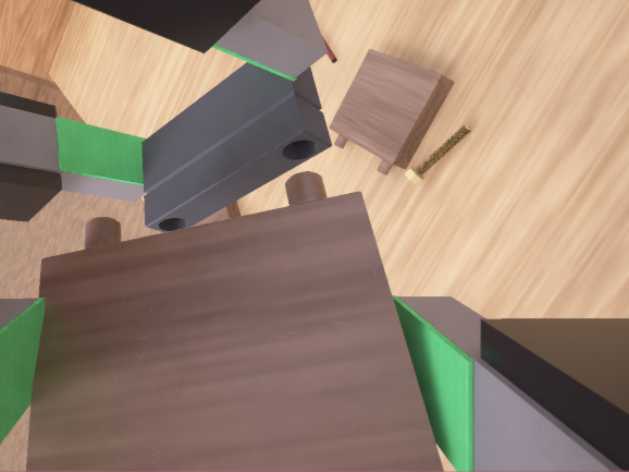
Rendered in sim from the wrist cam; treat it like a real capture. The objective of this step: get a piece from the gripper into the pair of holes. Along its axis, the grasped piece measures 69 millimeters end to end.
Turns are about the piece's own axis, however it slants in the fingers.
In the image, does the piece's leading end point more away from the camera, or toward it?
Away

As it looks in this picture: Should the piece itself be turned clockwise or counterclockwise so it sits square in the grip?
Clockwise

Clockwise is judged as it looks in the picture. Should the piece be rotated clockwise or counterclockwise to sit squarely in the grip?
Clockwise

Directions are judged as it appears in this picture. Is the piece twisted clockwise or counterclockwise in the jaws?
Counterclockwise

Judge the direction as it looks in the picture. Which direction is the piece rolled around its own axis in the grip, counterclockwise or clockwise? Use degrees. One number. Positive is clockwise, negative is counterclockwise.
-14
